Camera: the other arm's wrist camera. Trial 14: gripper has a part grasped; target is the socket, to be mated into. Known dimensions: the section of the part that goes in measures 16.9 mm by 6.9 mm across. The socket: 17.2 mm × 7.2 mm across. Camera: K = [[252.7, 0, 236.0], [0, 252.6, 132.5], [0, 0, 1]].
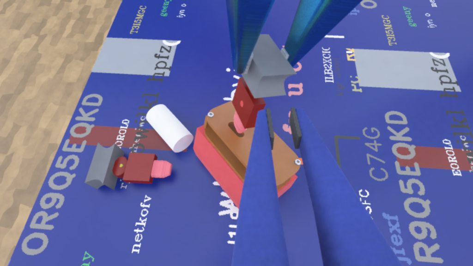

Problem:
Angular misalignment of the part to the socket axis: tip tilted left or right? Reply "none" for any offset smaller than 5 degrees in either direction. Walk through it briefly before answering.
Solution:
Tip at (238, 128)
50 mm back along its center line: (255, 81)
If it were straight, that would be at (256, 81)
The difference has a component of 0.6 px left
At about 1.49 px/mm, that's 0.6 / 1.49 = 0.4 mm
Its rear end leans asin(0.4 / 50) = 0° that way
Answer: none

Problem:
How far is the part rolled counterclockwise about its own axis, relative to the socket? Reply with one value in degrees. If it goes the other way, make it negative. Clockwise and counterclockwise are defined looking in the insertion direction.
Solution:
-19

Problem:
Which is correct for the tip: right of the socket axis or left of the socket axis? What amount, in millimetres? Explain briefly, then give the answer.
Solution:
Tip at (238, 128), socket at (236, 129)
Gap along the axis ≈ 0.6 mm
Pushed straight in, it lands at (238, 128)
Its miss has a component of 1.4 px right
Scale that way ≈ 1.22 px/mm
Offset = 1.4 / 1.22 = 1.1 mm
Answer: right, 1.1 mm
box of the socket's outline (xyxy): [228, 121, 244, 137]
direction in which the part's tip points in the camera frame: [-0.23, 0.61, 0.76]
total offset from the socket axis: 2.0 mm
